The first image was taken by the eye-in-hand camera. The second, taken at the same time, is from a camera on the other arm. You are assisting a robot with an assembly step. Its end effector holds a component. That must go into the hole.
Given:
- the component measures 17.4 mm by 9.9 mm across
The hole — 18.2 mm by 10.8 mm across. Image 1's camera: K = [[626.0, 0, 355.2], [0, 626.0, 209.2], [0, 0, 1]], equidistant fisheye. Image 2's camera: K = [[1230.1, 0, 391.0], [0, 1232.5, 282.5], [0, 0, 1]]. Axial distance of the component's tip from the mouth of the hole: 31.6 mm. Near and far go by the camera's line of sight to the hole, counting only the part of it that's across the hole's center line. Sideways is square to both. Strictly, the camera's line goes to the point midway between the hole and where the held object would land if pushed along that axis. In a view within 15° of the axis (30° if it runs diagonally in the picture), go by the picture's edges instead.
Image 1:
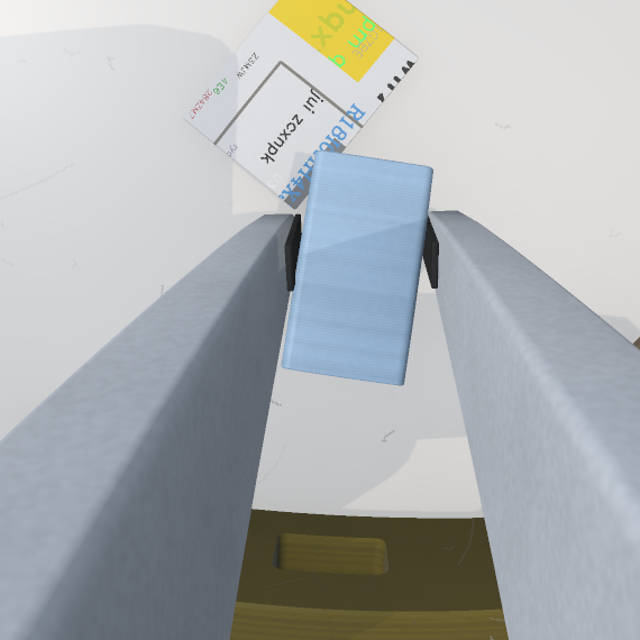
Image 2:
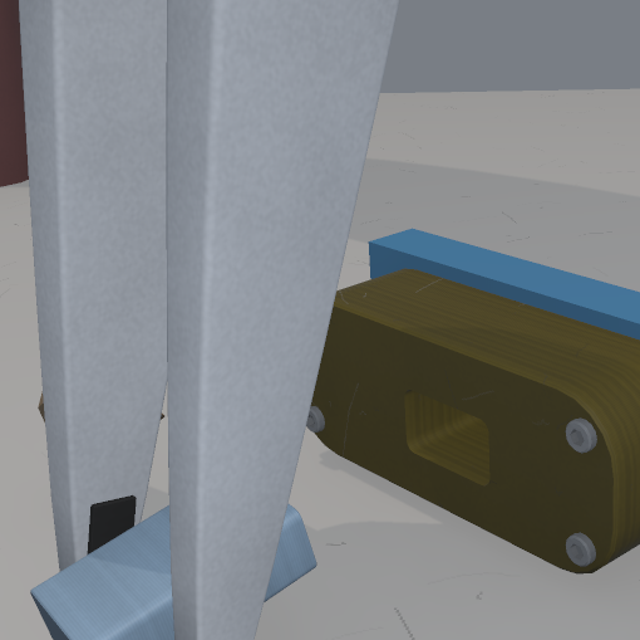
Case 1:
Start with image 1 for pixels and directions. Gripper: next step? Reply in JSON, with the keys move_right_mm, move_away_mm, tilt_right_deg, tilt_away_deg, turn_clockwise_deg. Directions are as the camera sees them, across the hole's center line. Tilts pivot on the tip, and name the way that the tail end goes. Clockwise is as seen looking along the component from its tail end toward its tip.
{"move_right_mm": -0.1, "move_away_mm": -0.1, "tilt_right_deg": -5, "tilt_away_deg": -14, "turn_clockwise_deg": -1}
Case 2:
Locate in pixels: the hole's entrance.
x=330, y=553
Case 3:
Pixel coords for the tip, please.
x=342, y=374
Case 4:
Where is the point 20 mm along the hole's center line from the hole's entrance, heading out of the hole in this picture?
x=337, y=446
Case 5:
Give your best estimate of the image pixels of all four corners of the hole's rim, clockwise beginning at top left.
x=277, y=532, x=385, y=538, x=389, y=574, x=270, y=568
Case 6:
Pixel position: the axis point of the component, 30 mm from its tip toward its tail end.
x=372, y=174
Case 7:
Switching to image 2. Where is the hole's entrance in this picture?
x=445, y=436
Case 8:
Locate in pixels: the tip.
x=275, y=514
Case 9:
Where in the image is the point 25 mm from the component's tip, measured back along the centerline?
x=112, y=619
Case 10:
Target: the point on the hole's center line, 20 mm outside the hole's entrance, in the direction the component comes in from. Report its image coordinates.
x=342, y=483
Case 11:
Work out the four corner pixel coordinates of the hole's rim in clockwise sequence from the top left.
x=403, y=386, x=488, y=422, x=490, y=489, x=406, y=449
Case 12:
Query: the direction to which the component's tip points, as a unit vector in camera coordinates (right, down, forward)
[0.78, -0.44, 0.45]
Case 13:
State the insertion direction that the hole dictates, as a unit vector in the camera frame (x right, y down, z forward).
[0.75, -0.25, 0.61]
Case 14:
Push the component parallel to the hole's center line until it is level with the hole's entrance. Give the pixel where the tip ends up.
x=445, y=436
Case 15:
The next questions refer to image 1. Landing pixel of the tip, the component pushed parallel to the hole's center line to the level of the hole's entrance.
x=331, y=553
